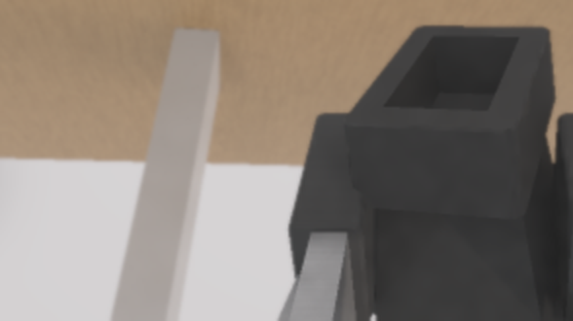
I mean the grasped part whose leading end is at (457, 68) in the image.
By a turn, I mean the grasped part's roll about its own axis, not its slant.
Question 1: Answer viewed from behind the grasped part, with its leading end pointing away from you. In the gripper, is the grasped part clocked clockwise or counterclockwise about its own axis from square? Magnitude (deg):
Counterclockwise, 15 degrees
